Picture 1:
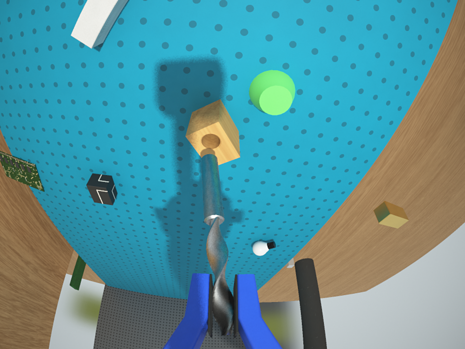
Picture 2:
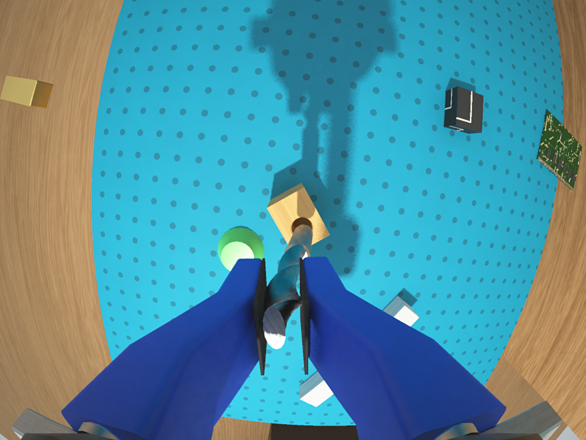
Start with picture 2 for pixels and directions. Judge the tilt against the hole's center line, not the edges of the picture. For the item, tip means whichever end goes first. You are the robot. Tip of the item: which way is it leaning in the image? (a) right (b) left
a
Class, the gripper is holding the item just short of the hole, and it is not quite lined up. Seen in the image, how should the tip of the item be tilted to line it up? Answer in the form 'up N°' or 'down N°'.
up 4°
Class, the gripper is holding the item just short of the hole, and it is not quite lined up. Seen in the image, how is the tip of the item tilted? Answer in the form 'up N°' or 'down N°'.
down 4°
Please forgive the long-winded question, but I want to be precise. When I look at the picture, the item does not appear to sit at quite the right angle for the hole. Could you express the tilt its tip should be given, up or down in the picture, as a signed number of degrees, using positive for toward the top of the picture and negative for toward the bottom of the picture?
+4°
